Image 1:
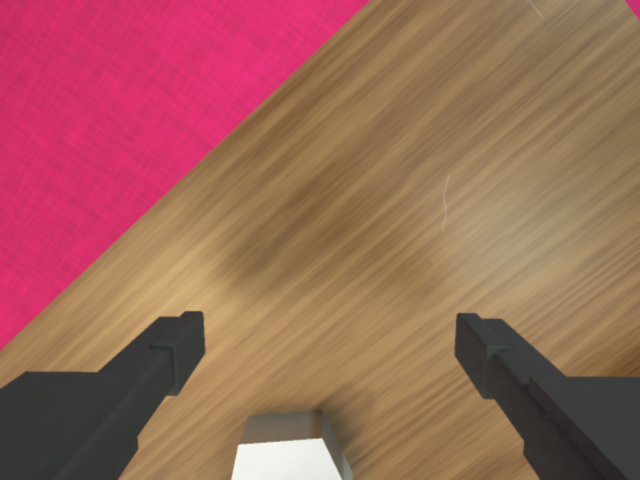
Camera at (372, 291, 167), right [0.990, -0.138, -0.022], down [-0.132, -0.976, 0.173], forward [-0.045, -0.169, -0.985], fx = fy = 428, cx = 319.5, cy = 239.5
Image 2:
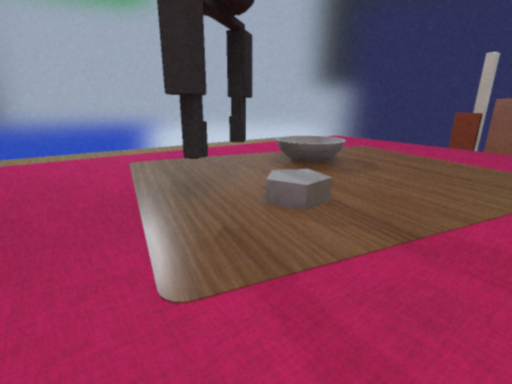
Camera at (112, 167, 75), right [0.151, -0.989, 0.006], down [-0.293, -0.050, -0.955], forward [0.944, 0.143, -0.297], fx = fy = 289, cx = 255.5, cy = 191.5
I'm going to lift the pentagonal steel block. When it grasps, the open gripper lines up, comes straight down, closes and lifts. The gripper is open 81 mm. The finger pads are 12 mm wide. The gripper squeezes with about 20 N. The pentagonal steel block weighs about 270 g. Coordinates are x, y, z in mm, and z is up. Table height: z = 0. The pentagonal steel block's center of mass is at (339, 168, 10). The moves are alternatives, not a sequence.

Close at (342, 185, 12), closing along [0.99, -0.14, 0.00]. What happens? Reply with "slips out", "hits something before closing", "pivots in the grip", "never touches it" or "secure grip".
secure grip

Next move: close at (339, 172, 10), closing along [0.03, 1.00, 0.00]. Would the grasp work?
Yes

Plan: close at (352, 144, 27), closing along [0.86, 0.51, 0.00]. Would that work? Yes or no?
No

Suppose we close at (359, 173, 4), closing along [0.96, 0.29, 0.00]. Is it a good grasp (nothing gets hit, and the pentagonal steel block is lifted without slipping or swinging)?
No.

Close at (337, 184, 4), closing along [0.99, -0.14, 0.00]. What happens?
It's held firmly, and lifts cleanly.

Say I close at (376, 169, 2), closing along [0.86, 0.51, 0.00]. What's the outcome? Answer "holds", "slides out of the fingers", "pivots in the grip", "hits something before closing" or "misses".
hits something before closing

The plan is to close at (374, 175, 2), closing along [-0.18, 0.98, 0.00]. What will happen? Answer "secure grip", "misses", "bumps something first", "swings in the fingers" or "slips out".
misses

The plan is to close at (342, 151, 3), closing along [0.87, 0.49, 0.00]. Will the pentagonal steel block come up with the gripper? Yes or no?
Yes

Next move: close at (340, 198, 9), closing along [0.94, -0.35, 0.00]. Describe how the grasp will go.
A finger catches its edge, and pushes it aside.

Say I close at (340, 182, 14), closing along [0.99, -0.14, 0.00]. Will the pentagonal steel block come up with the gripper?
Yes
